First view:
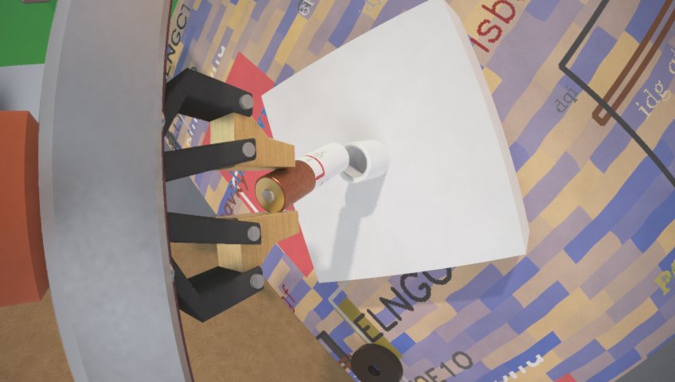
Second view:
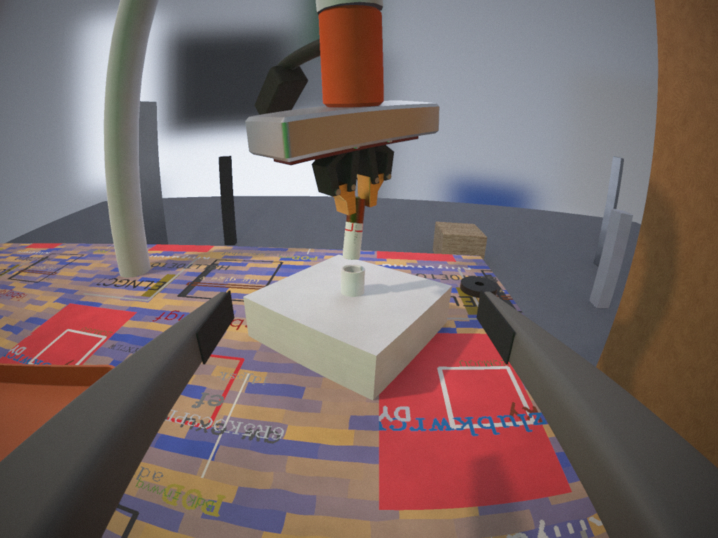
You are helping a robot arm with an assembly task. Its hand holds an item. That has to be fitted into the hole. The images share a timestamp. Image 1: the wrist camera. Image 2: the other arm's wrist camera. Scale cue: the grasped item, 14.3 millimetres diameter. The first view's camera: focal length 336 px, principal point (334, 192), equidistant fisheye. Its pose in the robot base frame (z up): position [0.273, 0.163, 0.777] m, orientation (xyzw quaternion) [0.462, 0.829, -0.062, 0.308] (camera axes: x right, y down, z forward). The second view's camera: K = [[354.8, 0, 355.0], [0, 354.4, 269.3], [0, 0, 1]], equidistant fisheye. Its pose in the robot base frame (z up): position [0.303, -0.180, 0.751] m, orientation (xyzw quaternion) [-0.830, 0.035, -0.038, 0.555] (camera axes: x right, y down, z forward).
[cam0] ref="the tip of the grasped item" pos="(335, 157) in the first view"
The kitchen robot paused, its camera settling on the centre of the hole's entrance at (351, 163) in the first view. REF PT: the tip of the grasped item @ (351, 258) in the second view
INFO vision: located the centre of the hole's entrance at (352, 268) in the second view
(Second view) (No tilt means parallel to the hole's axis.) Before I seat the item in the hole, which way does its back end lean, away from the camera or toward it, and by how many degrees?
Away from the camera, by 10 degrees.
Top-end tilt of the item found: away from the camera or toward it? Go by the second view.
The top end is tilted 10° away from the camera.
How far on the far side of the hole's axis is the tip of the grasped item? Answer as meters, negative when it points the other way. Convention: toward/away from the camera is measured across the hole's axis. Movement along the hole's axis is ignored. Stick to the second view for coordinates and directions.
-0.0040
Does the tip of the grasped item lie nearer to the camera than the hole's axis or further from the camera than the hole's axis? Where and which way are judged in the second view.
Nearer
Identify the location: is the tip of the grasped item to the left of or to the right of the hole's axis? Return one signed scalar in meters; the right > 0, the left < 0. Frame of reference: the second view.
-0.0018
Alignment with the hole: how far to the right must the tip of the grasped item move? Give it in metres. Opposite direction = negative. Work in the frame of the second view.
0.0018
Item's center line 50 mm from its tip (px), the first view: (269, 195)
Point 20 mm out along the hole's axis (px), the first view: (328, 168)
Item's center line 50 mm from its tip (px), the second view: (357, 197)
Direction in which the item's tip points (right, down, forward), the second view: [-0.10, 0.97, 0.21]
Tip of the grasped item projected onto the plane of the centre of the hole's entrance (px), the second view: (350, 270)
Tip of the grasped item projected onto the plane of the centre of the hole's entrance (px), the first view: (347, 155)
